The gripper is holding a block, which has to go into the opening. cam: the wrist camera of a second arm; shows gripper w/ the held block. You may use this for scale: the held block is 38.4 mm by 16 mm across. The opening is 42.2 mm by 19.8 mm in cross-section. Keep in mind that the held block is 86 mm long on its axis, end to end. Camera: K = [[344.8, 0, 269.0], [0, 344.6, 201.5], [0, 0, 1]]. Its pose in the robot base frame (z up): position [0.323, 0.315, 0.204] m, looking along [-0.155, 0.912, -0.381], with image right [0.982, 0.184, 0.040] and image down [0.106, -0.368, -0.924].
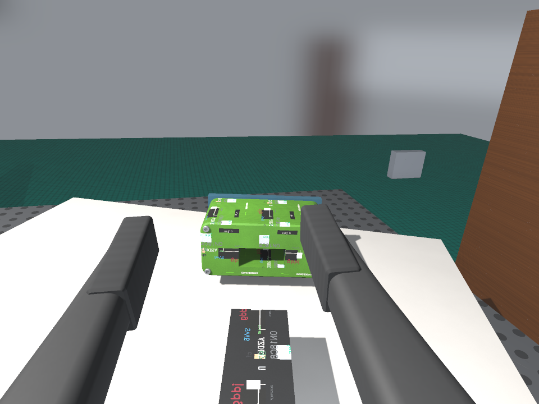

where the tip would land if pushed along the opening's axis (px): (260, 258)
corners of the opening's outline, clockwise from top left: (238, 247), (285, 249), (284, 268), (238, 266)
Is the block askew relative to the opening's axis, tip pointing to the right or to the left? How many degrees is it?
0°
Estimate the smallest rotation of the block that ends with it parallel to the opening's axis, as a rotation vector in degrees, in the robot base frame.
[0, 0, 0]
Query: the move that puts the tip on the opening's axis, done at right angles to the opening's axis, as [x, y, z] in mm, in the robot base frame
[1.3, 0.3, 0.8]
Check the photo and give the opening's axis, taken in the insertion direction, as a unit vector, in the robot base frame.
[-0.20, 0.98, 0.00]
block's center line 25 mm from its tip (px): (258, 346)
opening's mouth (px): (261, 258)
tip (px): (259, 318)
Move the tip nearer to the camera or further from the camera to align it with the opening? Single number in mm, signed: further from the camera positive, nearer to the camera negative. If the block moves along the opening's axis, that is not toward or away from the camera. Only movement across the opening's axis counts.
-0.8
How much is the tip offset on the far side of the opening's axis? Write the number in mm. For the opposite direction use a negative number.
0.8
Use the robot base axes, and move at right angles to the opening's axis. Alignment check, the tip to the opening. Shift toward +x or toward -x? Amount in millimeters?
1.3 mm +x
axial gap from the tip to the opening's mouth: 78.1 mm
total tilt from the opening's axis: 0°
